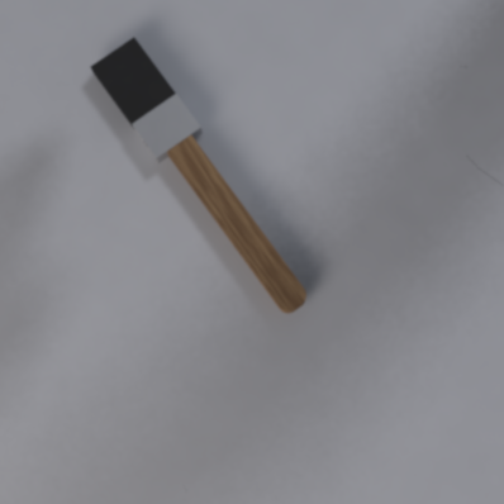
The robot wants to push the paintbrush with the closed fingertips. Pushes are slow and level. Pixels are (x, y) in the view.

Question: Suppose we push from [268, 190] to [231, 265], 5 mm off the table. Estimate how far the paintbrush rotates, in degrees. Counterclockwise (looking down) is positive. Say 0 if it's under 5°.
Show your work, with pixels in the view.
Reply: In the view, it goes mostly down.
The center of mass is at [191, 160].
The push's line passes right of the center of mass.
Pushing down, right of the center of mass, turns it clockwise.
Answer: -16
